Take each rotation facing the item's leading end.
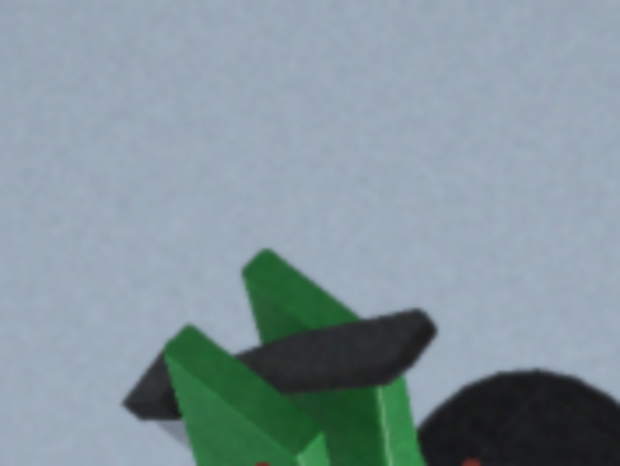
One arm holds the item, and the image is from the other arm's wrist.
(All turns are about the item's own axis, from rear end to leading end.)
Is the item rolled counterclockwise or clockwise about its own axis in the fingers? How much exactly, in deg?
counterclockwise, 7.7°
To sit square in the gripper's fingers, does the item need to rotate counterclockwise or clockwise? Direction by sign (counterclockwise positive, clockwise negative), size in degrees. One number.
-7.7
